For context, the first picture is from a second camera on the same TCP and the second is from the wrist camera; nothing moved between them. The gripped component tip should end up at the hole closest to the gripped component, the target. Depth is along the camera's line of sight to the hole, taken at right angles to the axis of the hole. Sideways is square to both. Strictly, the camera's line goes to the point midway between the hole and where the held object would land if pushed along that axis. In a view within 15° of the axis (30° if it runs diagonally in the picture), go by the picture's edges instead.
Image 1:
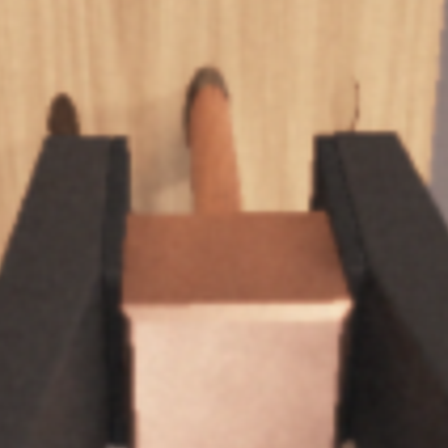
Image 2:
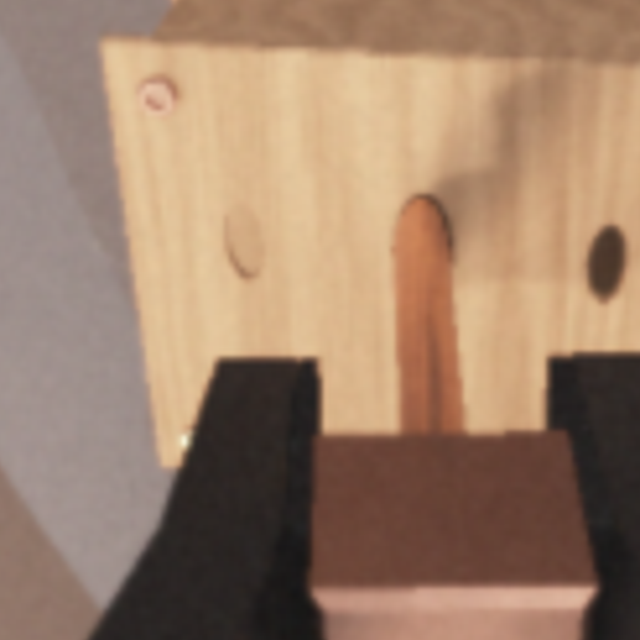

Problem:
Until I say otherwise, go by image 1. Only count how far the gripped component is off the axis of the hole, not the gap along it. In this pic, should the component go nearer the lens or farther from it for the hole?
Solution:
Nearer

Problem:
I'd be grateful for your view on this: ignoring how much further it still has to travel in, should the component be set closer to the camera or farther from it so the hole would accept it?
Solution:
closer

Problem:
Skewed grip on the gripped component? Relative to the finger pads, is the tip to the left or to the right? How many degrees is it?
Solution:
0°

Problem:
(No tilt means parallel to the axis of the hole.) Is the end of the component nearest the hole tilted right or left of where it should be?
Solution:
right

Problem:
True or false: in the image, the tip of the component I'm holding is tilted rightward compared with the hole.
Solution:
True
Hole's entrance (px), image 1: [206, 116]
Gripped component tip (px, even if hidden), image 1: [210, 131]
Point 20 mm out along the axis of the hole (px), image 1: [237, 173]
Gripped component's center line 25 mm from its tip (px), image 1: [217, 215]
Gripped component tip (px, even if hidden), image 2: [420, 254]
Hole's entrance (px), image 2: [423, 253]
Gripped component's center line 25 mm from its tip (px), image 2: [430, 395]
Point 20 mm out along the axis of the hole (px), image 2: [398, 363]
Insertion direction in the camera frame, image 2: [0.14, -0.62, 0.77]
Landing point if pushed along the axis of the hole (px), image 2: [423, 242]
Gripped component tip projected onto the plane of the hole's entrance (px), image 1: [206, 125]
